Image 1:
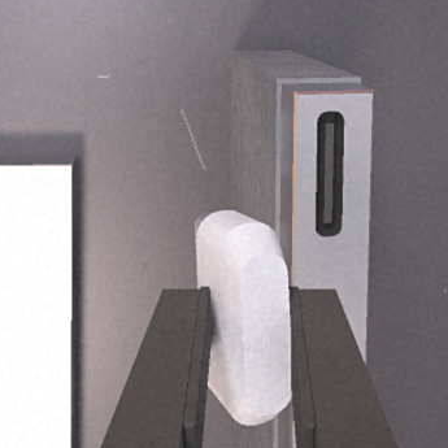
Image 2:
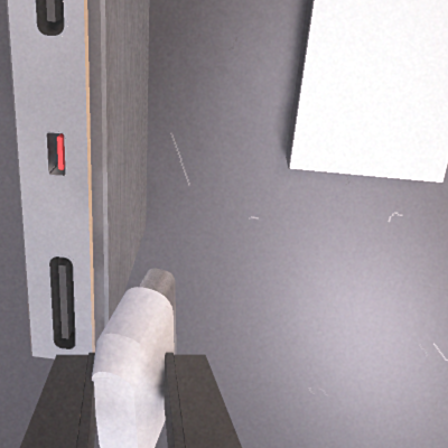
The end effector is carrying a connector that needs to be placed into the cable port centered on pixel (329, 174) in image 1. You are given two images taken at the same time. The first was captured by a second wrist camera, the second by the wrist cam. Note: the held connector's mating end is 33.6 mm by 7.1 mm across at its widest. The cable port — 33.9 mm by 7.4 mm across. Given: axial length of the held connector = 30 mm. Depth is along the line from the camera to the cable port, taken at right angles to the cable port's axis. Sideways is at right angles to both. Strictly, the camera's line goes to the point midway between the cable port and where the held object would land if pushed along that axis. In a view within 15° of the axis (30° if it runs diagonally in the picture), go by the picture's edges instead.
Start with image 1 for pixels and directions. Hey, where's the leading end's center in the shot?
(213, 288)

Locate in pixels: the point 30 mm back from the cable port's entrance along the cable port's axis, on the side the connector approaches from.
(369, 211)

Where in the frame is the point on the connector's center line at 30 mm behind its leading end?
(267, 333)

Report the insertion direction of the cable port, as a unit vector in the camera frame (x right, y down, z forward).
[-0.17, -0.12, 0.98]

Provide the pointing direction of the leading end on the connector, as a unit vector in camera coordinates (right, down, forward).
[-0.37, 0.04, 0.93]

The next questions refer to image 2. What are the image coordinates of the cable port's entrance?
(63, 304)

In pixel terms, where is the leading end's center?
(162, 321)

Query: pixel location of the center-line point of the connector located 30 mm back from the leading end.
(115, 420)

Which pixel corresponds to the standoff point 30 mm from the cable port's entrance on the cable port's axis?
(31, 369)

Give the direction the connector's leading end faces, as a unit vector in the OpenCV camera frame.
[0.37, -0.47, 0.80]

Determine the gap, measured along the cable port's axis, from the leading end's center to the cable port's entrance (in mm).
26 mm

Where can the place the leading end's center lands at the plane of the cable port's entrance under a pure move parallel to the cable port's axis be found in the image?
(173, 267)

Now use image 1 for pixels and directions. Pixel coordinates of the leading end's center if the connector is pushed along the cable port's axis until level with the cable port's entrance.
(201, 244)

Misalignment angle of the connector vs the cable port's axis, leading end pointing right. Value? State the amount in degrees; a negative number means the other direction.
-15

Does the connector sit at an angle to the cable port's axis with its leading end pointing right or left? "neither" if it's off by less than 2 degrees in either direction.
left

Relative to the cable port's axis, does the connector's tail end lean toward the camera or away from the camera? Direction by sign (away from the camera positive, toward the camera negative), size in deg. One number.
-1

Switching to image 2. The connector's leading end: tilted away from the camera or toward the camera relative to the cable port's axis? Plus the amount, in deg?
toward, 12 degrees

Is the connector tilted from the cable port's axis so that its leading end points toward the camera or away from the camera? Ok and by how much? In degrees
toward, 12 degrees
